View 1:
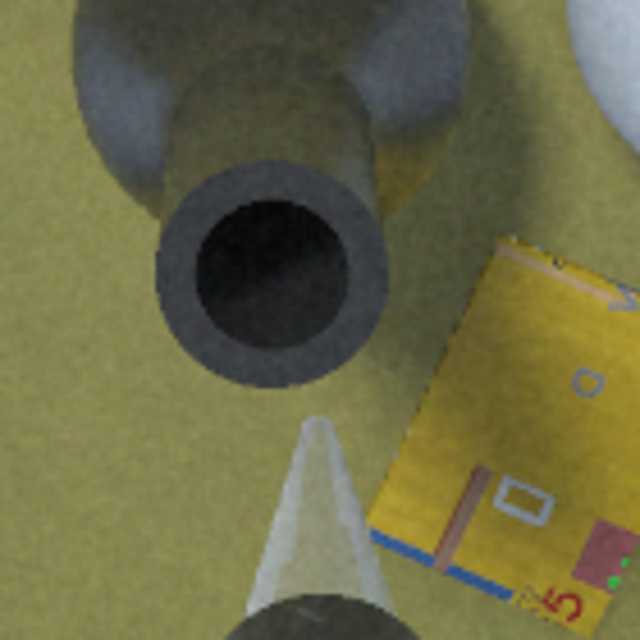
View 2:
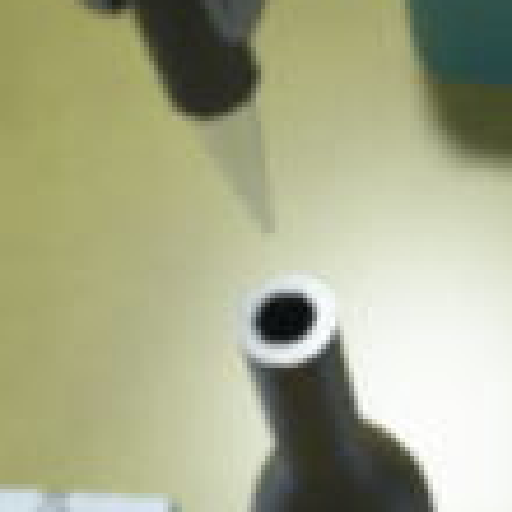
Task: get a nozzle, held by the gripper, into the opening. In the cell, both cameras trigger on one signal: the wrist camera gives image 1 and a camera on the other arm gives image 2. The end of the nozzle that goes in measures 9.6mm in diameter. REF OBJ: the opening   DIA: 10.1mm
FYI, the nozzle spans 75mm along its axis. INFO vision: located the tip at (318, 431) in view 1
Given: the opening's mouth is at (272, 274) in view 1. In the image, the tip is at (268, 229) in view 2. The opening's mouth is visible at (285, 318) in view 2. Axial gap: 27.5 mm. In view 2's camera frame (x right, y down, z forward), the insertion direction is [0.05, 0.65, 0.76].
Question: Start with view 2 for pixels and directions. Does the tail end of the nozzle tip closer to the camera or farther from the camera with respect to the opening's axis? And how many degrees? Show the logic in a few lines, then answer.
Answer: If it were straight, the nozzle would be seen about 35° from end-on
It's seen about 33° from end-on
Its tail end leans 35 - 33 = 2° closer to the camera, so its tip points farther from the camera
Answer: Closer, 2°
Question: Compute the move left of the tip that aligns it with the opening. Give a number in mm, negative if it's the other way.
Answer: +1.2
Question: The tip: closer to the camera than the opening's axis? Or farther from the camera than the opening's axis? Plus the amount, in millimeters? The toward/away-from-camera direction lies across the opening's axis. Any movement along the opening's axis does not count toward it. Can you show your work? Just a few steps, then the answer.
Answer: View 2: tip at (268, 229), opening at (285, 318)
View 1: tip at (318, 431), opening at (272, 274)
Let g be the gap along the axis, d the offset away from view 2's camera, and s the offset to the right in view 2
s ≈ 1.2 mm
In view 2 it looks 12.4 mm out along the axis: 0.54 g + 0.84 d = 12.4
In view 1 it looks 8.9 mm out along the axis: 0.27 g - 0.79 d - 0.55 s = 8.9
Solving: g = 27.3 mm, d = -2.8 mm
Answer: Closer, 2.8 mm
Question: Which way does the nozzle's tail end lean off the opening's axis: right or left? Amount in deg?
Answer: Left, 2°
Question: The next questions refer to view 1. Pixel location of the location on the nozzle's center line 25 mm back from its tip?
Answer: (320, 614)
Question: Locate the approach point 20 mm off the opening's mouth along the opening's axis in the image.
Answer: (272, 365)
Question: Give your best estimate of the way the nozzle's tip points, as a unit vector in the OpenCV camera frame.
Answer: [0.01, -0.18, 0.98]
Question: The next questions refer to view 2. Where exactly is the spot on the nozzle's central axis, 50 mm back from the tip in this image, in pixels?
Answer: (185, 9)
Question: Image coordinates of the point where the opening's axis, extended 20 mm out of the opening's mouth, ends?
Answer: (263, 245)
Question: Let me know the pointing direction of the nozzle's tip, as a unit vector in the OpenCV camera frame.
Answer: [0.08, 0.61, 0.79]
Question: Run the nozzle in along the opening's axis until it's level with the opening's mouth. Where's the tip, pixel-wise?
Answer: (297, 331)
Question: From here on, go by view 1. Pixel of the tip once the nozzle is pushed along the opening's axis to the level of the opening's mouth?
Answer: (312, 298)
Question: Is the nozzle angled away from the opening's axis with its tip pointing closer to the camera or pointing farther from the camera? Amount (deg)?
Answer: Closer, 4°
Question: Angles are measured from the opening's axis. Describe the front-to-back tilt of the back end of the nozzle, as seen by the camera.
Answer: Leaning away from the camera
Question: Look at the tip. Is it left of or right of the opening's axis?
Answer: Right
